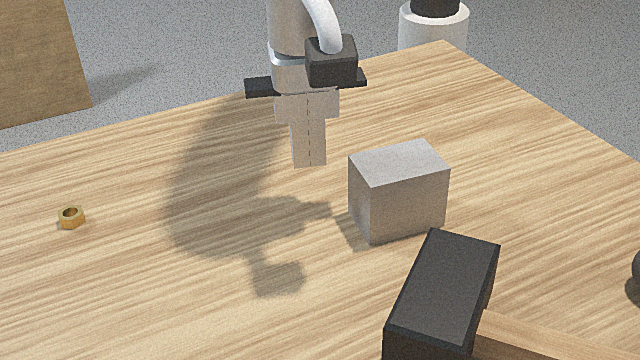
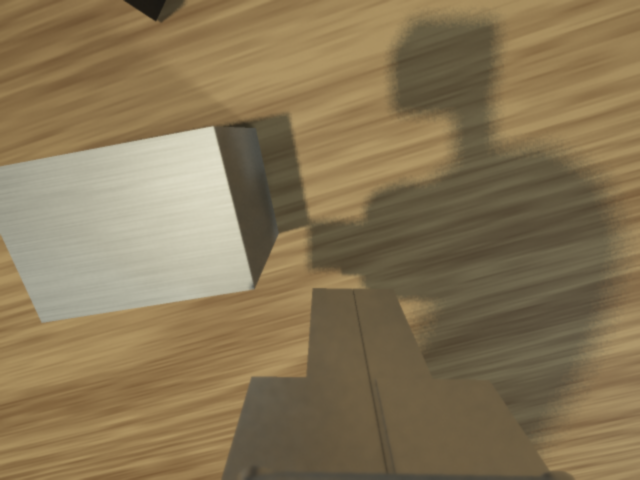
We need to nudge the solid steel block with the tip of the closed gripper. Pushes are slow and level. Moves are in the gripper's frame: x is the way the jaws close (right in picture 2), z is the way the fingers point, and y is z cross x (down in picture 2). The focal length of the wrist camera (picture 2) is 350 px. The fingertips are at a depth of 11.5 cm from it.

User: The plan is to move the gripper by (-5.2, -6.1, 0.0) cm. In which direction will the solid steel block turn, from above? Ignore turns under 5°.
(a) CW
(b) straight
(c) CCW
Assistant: c

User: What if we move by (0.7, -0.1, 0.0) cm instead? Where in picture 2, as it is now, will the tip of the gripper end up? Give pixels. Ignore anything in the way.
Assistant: (374, 309)

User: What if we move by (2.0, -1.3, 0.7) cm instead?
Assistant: (411, 267)

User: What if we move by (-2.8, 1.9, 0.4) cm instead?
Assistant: (269, 354)
